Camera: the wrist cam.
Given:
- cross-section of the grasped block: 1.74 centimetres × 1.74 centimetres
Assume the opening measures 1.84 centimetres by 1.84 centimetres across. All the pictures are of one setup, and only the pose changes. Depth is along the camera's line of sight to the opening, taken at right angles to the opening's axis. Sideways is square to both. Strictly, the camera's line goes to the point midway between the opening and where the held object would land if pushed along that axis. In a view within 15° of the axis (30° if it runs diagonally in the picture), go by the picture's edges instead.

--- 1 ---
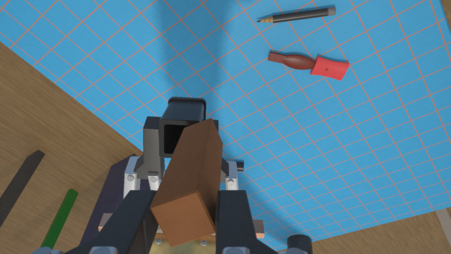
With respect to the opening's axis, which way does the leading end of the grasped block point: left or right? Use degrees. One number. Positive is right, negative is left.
+2
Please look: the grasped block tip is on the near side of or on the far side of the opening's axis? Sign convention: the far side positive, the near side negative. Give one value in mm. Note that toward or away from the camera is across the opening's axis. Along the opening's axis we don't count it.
-7

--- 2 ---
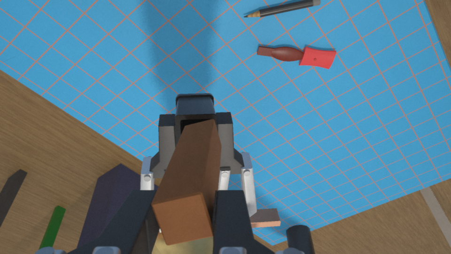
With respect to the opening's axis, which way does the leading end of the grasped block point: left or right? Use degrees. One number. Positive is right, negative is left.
+7
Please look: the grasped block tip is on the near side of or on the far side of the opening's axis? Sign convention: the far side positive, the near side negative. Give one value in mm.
-1

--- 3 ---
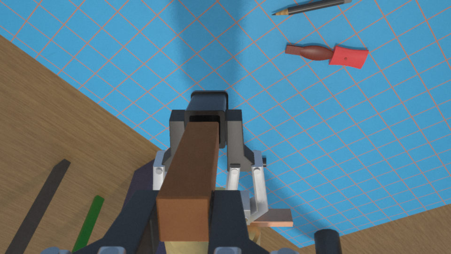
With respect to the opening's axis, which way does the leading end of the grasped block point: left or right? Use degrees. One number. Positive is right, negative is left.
0
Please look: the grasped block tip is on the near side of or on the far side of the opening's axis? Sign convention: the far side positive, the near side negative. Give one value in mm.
0

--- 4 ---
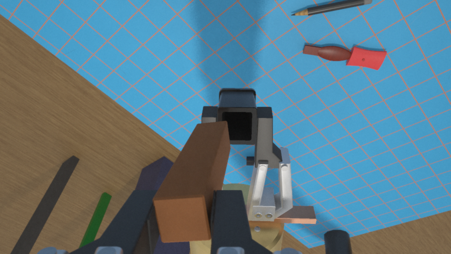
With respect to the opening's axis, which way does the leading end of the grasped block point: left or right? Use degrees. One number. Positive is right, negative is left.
+3
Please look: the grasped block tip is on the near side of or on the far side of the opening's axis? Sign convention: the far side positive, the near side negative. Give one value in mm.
+2

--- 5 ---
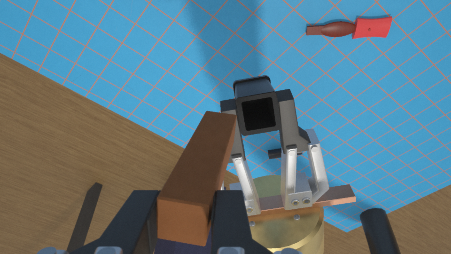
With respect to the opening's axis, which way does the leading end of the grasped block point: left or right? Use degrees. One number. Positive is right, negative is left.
+7
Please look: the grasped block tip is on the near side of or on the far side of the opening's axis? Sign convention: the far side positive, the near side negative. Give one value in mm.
+1

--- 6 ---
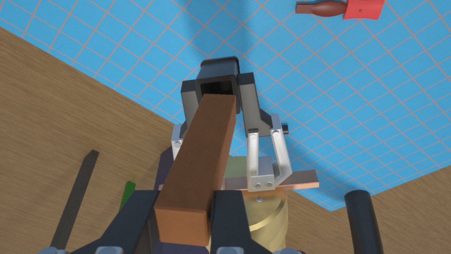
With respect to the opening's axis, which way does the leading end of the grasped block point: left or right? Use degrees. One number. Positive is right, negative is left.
+4
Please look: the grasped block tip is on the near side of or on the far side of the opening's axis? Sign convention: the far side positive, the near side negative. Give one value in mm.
+1

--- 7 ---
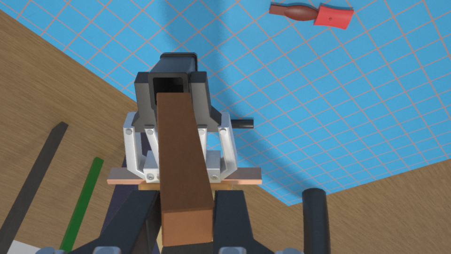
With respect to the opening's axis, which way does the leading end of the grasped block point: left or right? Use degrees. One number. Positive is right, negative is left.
-15
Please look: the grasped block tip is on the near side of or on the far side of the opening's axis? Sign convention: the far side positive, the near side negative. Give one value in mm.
-4

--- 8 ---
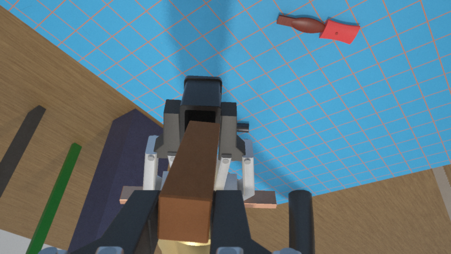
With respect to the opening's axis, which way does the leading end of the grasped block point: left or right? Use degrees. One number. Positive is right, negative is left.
+3
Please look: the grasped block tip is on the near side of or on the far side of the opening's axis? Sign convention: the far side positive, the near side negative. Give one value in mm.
+1
